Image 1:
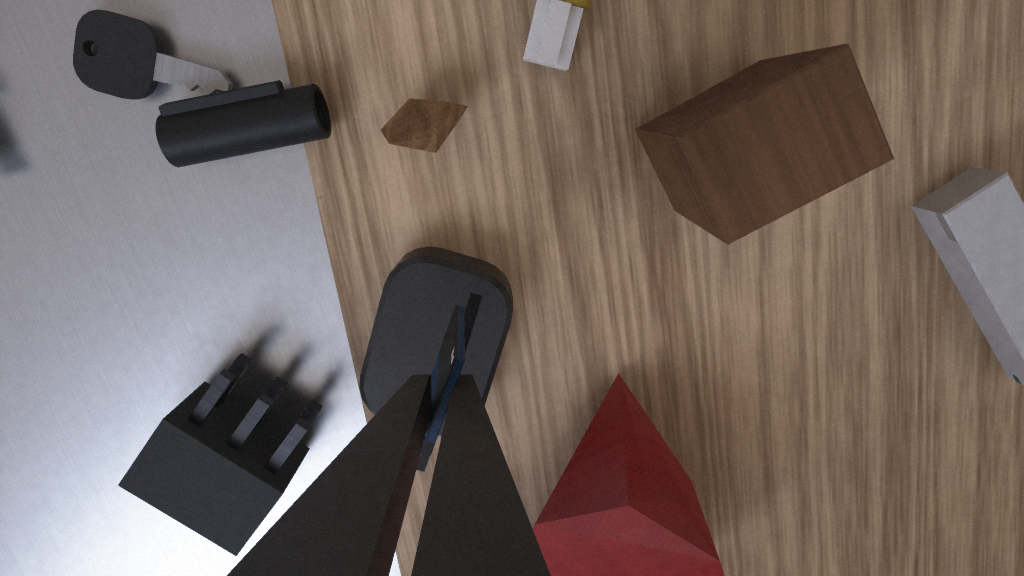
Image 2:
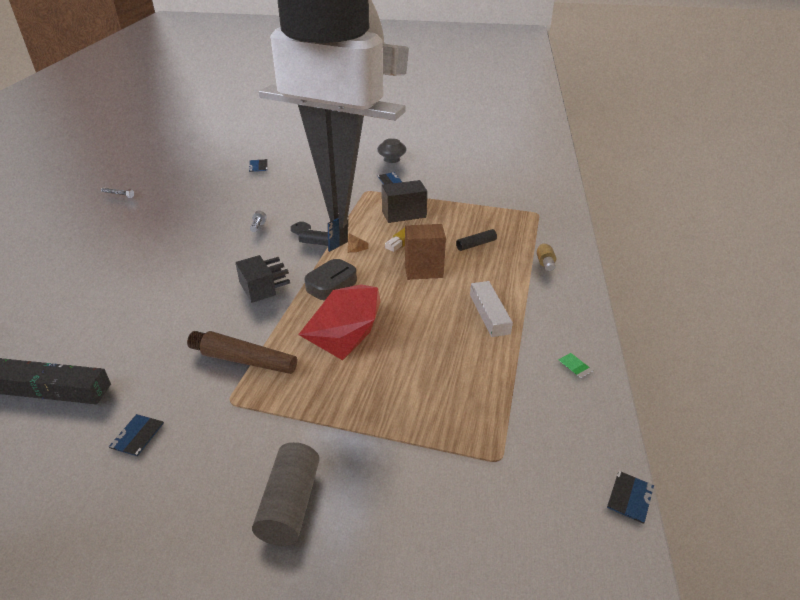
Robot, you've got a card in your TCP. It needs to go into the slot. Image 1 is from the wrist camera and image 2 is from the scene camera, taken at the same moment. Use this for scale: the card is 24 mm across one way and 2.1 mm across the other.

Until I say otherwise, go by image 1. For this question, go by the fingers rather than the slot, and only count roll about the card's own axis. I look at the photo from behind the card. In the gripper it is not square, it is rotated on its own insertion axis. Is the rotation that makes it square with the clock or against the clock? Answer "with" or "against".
against
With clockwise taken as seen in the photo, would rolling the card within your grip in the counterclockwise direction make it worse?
No
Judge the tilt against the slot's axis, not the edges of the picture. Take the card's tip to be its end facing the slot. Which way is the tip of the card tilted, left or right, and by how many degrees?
Left, 4 degrees
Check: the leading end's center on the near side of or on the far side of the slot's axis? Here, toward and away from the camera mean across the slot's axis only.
near side
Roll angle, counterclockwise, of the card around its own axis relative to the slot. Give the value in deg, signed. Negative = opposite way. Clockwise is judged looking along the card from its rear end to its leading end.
-3
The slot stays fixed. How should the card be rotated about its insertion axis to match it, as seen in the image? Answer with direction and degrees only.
counterclockwise 3 degrees
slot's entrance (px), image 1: (463, 337)
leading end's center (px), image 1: (443, 352)
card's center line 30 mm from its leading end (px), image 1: (439, 411)
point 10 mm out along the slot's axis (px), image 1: (461, 349)
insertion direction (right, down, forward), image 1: [0.00, -0.26, 0.97]
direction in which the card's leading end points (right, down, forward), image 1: [-0.07, -0.28, 0.96]
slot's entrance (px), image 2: (339, 272)
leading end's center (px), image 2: (338, 246)
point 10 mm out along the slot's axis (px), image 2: (339, 264)
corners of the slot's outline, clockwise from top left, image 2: (329, 277), (347, 266), (349, 267), (331, 278)
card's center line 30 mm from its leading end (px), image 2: (338, 220)
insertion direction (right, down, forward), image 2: [0.00, 0.78, 0.62]
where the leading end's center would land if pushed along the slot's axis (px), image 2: (339, 269)
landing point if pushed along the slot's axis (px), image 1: (453, 318)
